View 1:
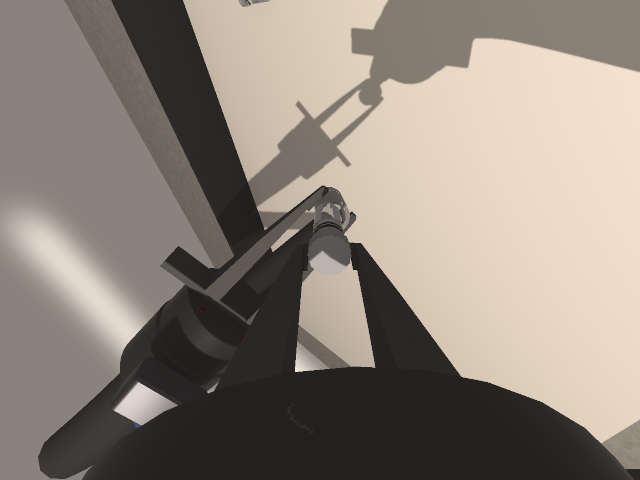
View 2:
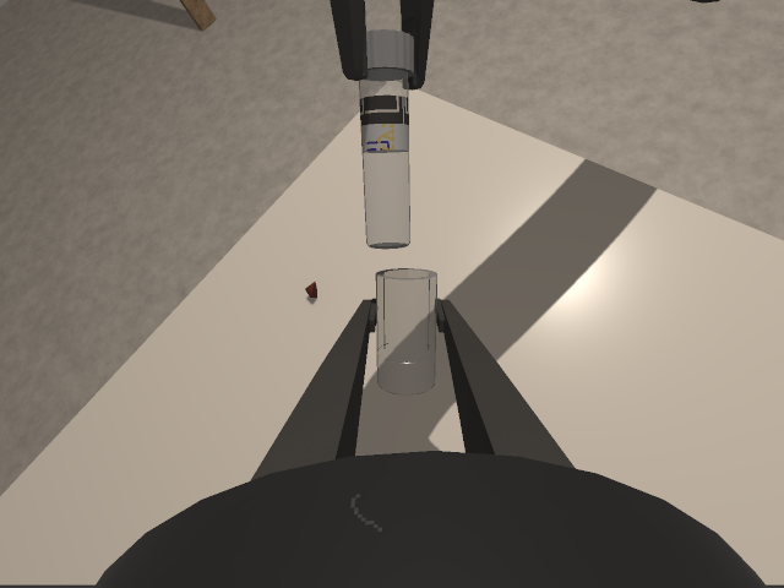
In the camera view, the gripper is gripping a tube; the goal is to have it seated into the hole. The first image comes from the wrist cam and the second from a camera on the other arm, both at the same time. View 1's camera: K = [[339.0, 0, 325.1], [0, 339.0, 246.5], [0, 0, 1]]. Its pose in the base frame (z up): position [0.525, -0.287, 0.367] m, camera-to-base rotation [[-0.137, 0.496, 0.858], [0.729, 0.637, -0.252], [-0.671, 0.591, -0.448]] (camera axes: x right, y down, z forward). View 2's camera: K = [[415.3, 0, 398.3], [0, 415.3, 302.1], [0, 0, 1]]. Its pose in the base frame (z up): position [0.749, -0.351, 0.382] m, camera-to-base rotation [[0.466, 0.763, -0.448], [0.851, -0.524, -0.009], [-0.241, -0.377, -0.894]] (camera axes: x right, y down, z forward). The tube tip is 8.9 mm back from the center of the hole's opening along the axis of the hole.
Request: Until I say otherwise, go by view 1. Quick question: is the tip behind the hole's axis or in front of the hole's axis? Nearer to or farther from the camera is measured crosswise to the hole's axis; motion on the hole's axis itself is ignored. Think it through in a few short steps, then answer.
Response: View 1: tip at [327, 214], hole at [332, 216]
View 2: tip at [388, 245], hole at [406, 273]
Let g be the gap along the axis, d the offset away from view 1's camera, and s the offset to the right in view 1
s ≈ -2.8 mm
In view 1 it looks -2.2 mm out along the axis: 0.29 g + 0.96 d + 0.02 s = -2.2
In view 2 it looks 8.8 mm out along the axis: 0.98 g - 0.09 d + 0.16 s = 8.8
Solving: g = 9.0 mm, d = -4.9 mm
So: In front
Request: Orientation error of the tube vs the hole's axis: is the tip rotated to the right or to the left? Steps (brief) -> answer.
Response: Tip at [327, 214]
50 mm back along its center line: [329, 249]
If it were straight, that would be at [334, 247]
The difference has a component of 6.0 px to the left
At about 2.43 px/mm, that's 6.0 / 2.43 = 2.5 mm
Its rear end leans asin(2.5 / 50) = 3° that way, so its tip points to the right
So: Right
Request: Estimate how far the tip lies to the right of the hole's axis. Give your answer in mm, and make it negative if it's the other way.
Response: -2.8
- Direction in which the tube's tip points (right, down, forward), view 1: [-0.01, -0.38, 0.93]
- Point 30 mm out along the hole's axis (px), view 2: [407, 175]
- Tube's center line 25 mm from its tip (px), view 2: [386, 161]
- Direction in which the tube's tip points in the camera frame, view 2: [0.02, 0.96, 0.29]
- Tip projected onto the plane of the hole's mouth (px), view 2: [388, 273]
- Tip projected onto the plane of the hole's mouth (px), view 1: [325, 209]
